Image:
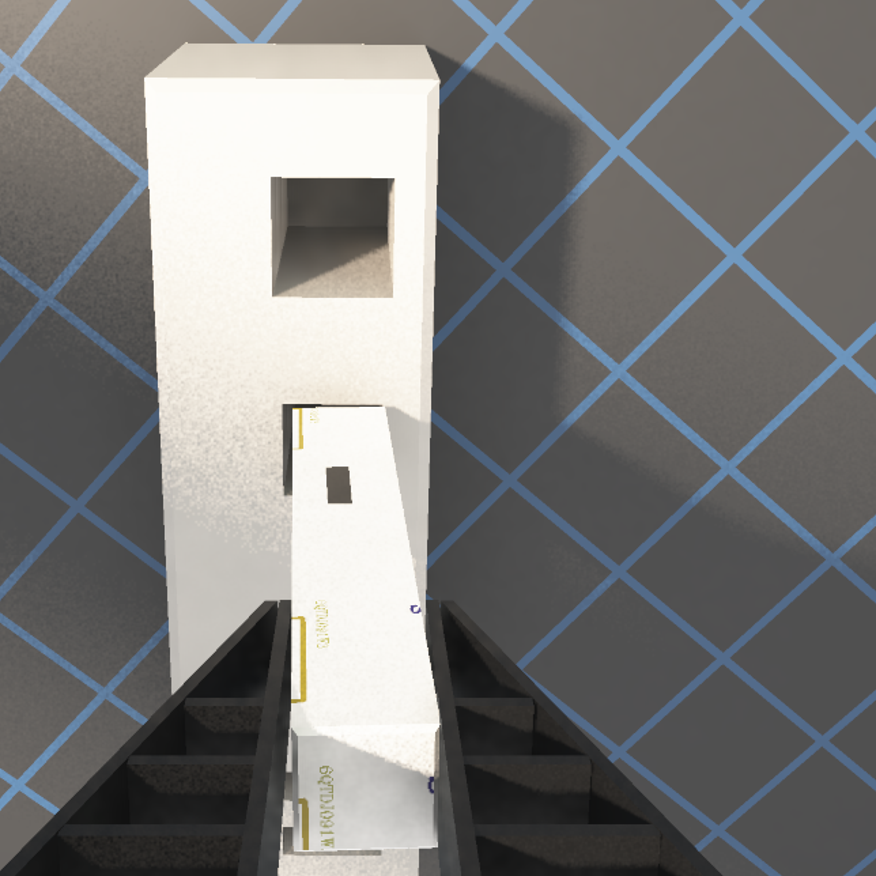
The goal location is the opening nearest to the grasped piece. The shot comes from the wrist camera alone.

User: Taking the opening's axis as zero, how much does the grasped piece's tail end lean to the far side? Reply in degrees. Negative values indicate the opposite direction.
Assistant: -0.3
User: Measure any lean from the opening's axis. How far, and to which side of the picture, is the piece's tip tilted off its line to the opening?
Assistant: 2.5° to the left
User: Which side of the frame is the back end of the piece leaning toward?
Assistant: Right
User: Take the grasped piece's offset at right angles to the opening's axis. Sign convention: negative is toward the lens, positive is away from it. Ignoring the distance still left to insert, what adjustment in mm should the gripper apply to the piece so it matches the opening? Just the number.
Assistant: 1.5
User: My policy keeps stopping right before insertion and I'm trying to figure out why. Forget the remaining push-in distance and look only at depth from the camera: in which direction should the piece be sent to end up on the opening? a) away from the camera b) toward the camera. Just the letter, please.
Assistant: a
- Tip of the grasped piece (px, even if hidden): [338, 448]
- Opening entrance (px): [332, 450]
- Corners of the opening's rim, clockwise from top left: [282, 404], [382, 404], [381, 496], [283, 496]
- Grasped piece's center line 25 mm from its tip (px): [344, 515]
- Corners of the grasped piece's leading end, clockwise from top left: [296, 410], [380, 408], [380, 486], [297, 487]
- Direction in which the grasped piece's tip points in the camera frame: [-0.04, -0.33, 0.94]
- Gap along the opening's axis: 0.27 cm
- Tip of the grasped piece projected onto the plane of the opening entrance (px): [339, 442]
